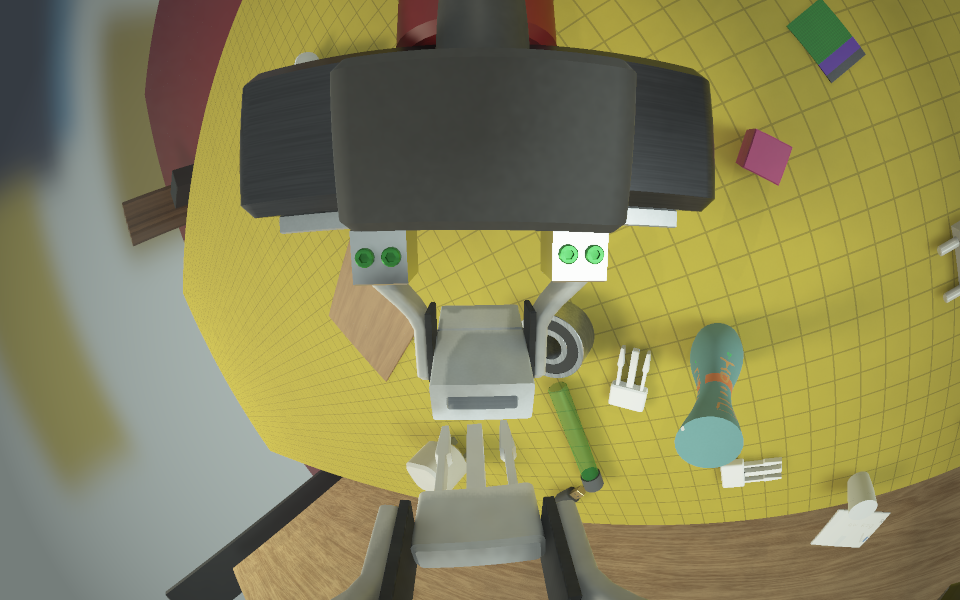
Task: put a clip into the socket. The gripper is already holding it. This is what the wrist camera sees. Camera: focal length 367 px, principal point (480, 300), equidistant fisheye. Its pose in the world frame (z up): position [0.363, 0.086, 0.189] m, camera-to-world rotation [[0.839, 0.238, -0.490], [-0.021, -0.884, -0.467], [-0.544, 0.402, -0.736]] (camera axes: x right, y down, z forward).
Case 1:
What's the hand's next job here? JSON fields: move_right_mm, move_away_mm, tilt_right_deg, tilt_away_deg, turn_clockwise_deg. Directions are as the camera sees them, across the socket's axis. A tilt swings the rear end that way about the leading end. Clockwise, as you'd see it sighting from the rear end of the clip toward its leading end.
{"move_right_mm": 2.2, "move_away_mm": -1.6, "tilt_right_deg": -1, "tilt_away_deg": 15, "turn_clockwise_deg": 5}
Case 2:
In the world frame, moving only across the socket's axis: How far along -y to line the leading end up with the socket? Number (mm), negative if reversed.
-1.6
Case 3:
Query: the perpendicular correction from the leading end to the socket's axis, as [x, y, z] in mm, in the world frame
[1.9, 1.6, -1.2]
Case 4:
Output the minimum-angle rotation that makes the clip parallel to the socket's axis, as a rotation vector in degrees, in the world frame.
[13, -1, -8]
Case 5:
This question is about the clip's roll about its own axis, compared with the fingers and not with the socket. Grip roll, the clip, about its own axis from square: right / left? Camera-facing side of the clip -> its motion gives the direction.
left
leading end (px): (475, 429)
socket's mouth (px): (482, 403)
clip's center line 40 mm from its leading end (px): (478, 540)
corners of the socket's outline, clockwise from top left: (445, 396), (518, 395), (517, 408), (447, 409)
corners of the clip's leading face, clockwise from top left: (441, 426), (506, 419), (508, 432), (443, 438)
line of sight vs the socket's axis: 44 degrees
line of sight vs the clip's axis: 33 degrees
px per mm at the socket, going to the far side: 2.4
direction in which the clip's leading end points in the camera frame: [-0.03, -0.22, 0.98]
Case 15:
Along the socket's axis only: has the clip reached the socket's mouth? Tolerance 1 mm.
no
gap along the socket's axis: 9.0 mm
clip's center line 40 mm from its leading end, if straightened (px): (476, 566)
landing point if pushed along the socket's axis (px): (474, 407)
